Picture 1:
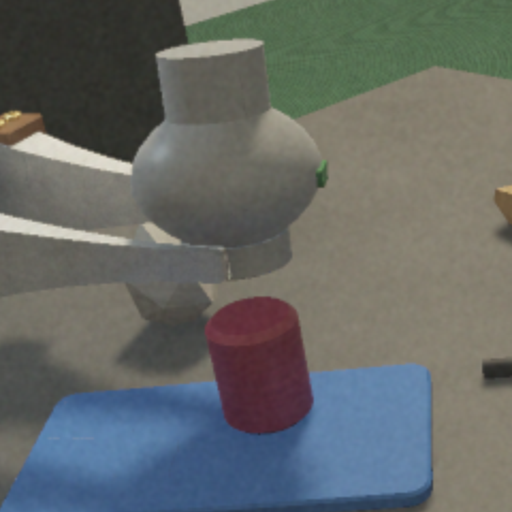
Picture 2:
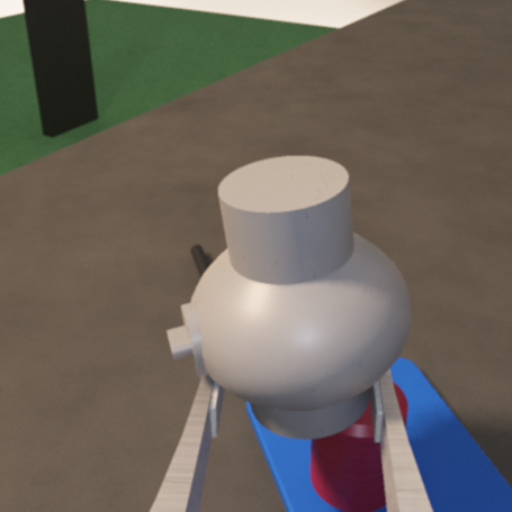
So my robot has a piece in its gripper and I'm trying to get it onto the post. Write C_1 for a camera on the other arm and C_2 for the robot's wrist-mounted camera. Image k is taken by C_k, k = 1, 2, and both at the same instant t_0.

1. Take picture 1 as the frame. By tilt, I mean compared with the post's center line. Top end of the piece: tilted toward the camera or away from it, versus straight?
Away

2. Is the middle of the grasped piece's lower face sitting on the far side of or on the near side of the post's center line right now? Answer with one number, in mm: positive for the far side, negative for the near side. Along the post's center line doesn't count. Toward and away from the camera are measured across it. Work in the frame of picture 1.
16

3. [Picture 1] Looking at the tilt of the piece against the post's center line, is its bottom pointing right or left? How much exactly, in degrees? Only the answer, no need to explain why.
left, 4°
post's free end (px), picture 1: [249, 315]
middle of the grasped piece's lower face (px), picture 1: [238, 262]
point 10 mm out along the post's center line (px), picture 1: [242, 280]
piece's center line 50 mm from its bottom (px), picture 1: [213, 75]
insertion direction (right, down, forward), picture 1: [0.15, 0.88, 0.45]
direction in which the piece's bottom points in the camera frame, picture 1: [0.10, 0.93, 0.35]
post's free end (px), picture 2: [360, 395]
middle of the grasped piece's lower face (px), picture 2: [309, 394]
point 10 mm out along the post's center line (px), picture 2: [362, 364]
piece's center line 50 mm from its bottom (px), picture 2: [286, 210]
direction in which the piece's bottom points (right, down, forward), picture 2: [0.11, 0.90, 0.42]
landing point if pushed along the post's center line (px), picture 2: [309, 419]
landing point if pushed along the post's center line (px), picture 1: [244, 289]

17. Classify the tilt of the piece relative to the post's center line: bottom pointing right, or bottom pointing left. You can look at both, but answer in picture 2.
right

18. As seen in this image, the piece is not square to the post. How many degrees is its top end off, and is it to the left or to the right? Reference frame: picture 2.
7 degrees, to the left

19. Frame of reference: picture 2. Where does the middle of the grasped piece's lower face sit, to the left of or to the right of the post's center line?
left

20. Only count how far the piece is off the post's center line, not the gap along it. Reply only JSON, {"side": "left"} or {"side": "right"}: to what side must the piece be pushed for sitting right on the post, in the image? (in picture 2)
{"side": "right"}
